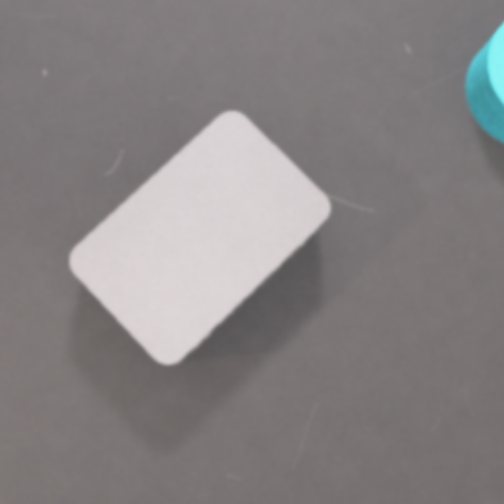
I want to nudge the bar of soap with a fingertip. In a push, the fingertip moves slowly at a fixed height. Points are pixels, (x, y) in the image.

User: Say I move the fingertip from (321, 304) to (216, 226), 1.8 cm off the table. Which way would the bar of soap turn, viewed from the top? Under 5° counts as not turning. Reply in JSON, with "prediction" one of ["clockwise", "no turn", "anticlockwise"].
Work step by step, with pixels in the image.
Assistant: In the image, it goes mostly left.
The center of mass is at (201, 240).
The push's line passes above the center of mass.
Pushing left, above the center of mass, turns it counterclockwise.
Answer: {"prediction": "anticlockwise"}
